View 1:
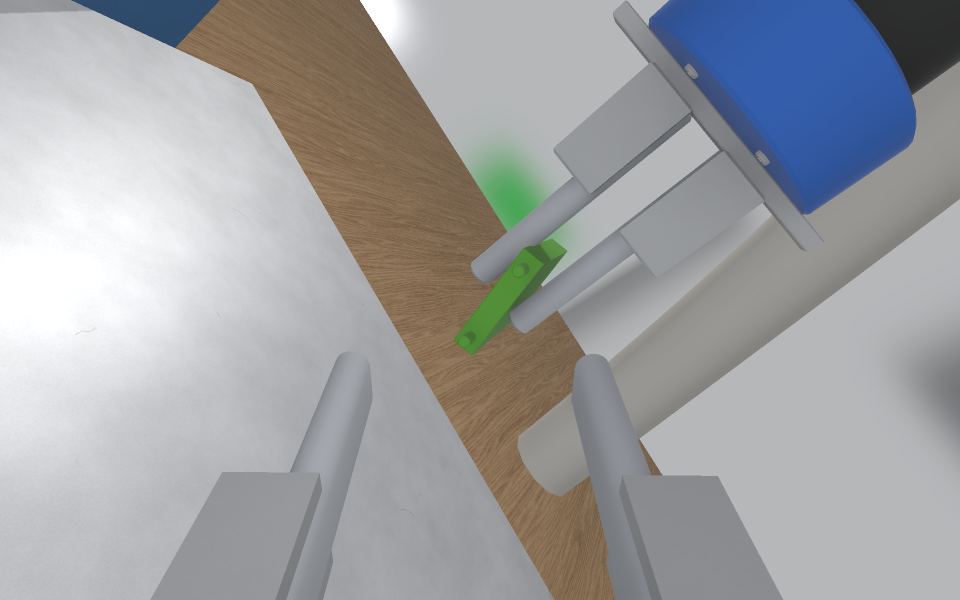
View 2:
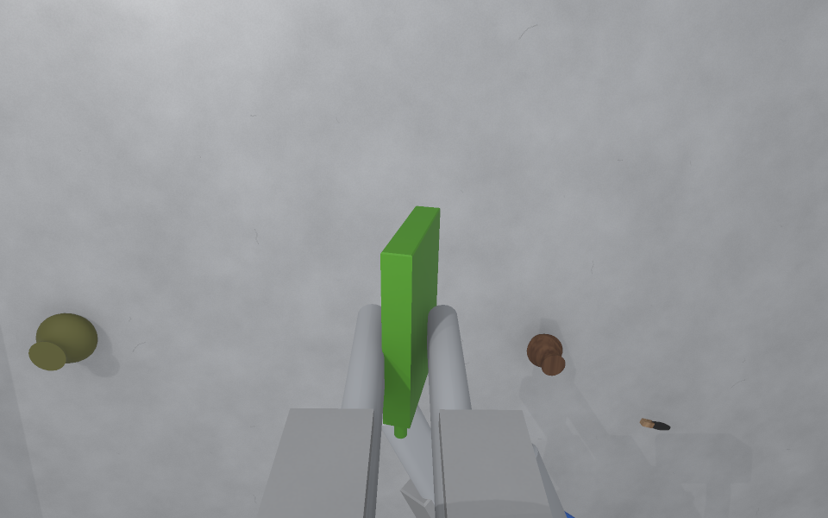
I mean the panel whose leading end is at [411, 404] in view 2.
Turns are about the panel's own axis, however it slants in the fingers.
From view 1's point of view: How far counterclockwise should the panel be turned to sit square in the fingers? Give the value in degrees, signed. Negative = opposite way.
-13

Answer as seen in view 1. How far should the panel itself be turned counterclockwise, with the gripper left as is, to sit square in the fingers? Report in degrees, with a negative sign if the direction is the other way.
-13
